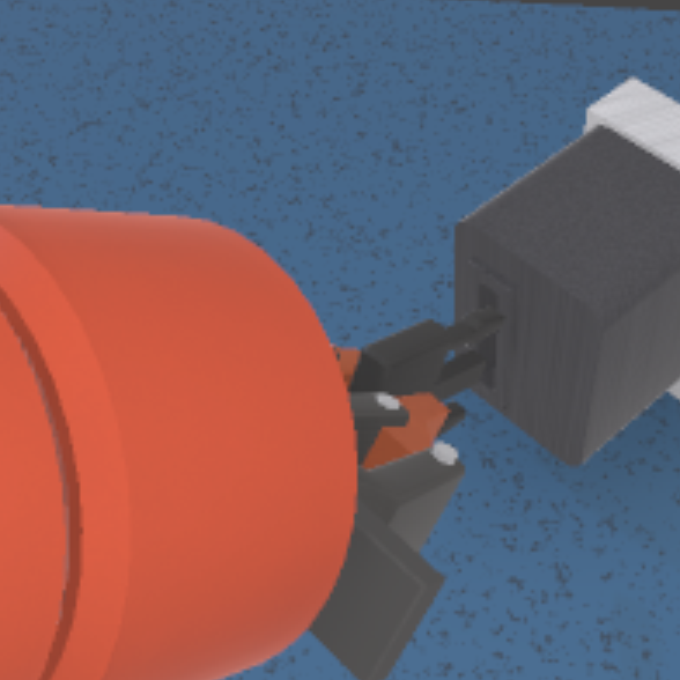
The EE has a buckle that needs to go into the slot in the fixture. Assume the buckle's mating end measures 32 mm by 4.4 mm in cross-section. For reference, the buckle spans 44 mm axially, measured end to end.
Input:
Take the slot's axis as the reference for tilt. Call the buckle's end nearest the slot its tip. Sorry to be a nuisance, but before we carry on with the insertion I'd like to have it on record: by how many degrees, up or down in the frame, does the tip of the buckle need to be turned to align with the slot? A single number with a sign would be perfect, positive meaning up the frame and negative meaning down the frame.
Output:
+7°
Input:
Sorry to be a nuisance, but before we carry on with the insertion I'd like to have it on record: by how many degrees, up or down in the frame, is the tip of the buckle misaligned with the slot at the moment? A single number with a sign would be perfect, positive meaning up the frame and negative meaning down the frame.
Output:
-7°
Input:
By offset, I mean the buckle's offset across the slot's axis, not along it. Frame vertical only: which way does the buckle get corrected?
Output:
Toward the top
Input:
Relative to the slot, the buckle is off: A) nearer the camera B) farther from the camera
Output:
A
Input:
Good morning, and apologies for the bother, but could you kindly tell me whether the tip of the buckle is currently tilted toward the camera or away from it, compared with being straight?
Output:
Away
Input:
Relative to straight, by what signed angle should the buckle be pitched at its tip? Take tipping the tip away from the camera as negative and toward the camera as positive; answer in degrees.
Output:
+24°
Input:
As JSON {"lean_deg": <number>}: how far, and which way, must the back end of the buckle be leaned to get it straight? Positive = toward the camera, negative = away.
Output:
{"lean_deg": -24}
